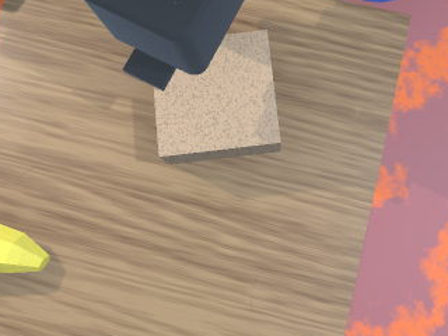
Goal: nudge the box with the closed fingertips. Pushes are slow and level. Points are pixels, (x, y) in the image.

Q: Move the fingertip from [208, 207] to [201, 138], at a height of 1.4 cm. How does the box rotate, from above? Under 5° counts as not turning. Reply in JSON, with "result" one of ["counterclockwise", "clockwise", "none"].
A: {"result": "clockwise"}
